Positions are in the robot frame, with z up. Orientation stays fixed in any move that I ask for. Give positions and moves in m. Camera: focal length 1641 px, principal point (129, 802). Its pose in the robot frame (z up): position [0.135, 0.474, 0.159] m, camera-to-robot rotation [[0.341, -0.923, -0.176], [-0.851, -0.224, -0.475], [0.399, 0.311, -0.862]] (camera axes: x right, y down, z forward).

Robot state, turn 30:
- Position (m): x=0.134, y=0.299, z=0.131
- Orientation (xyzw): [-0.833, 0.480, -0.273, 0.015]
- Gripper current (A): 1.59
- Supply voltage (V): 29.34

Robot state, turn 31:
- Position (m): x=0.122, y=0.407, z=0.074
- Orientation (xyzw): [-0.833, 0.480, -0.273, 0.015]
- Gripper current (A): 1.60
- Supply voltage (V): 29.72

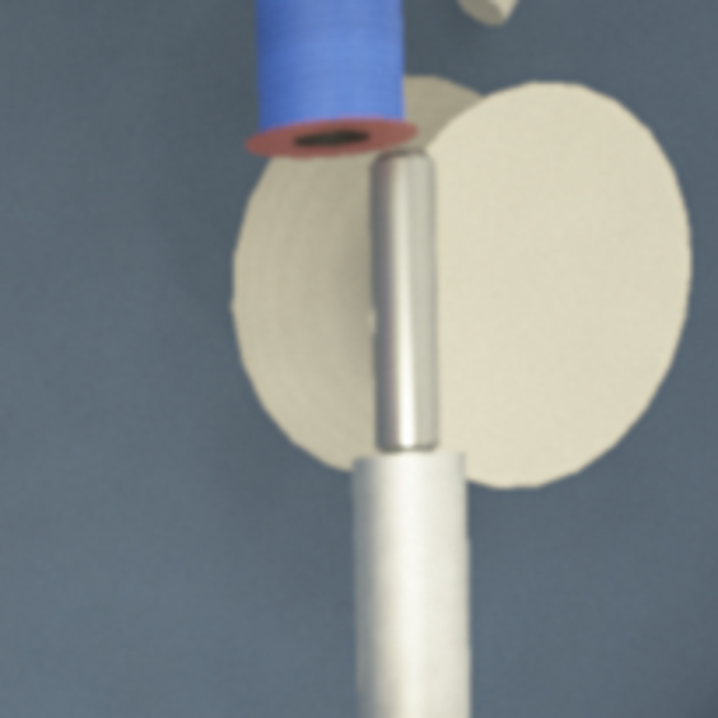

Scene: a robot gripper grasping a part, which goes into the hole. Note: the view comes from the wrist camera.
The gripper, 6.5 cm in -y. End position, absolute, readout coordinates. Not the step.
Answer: x=0.122, y=0.342, z=0.074
